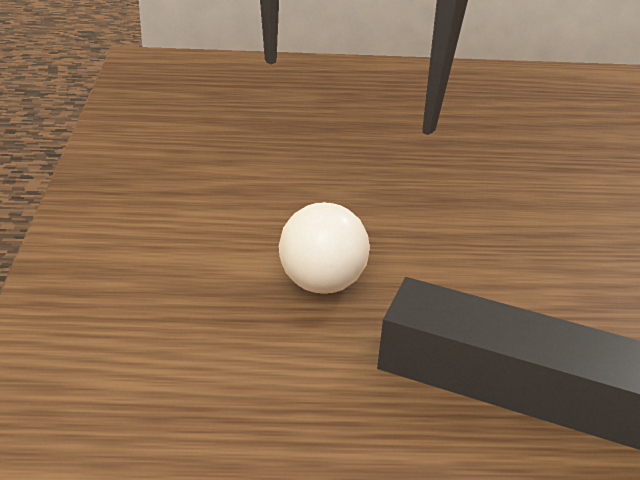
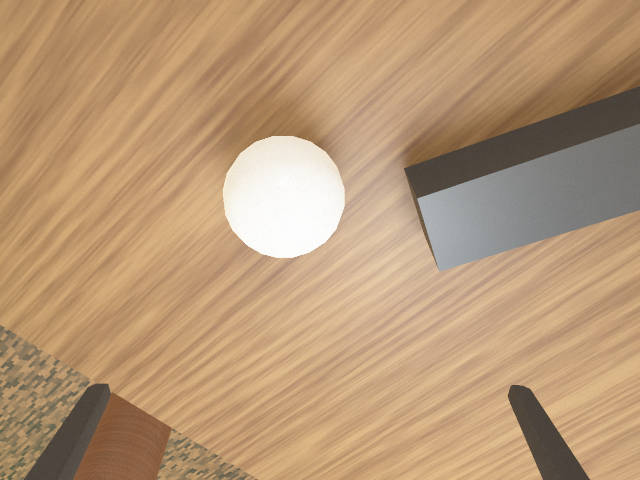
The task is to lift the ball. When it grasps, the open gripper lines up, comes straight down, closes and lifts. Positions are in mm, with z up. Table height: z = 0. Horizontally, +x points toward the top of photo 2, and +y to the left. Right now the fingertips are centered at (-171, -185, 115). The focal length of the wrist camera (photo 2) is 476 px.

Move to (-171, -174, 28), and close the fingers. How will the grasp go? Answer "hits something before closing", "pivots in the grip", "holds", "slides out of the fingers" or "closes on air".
holds
